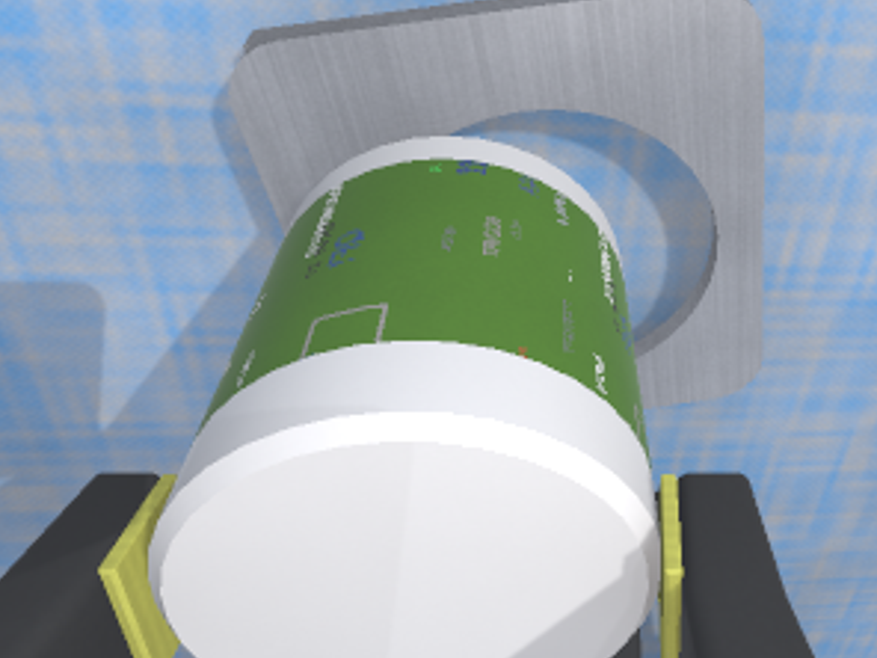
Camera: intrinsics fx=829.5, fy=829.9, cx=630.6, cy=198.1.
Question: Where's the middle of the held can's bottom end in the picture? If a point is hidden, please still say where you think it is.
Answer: (457, 275)
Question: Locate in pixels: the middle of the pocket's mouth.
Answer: (549, 261)
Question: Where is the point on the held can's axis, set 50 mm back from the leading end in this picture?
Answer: (426, 514)
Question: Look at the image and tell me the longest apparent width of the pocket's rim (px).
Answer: 346 px
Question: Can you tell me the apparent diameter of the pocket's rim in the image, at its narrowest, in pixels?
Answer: 270 px
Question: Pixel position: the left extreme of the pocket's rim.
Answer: (371, 262)
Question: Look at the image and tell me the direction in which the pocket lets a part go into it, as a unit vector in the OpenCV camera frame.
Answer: [-0.12, -0.56, 0.82]
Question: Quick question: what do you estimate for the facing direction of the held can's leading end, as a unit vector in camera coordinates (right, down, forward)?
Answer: [-0.10, -0.53, 0.84]
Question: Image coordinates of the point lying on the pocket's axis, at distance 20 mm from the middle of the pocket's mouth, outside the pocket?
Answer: (553, 334)
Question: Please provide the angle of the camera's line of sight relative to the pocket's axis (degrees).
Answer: 39°
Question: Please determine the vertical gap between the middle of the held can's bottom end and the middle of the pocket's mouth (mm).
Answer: 7 mm
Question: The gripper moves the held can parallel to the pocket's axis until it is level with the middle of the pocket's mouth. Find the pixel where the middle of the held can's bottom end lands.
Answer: (459, 251)
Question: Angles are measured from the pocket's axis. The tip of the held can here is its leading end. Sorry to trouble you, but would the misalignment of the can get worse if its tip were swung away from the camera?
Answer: Yes
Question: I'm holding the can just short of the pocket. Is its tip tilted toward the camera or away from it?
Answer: Away from the camera.
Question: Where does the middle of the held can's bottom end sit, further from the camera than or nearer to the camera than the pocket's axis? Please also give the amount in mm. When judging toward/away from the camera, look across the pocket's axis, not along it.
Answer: Nearer, 2 mm
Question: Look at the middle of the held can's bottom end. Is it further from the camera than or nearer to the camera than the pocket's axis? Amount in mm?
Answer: Nearer, 2 mm
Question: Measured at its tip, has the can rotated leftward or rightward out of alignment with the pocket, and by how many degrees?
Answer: Rightward, 2°
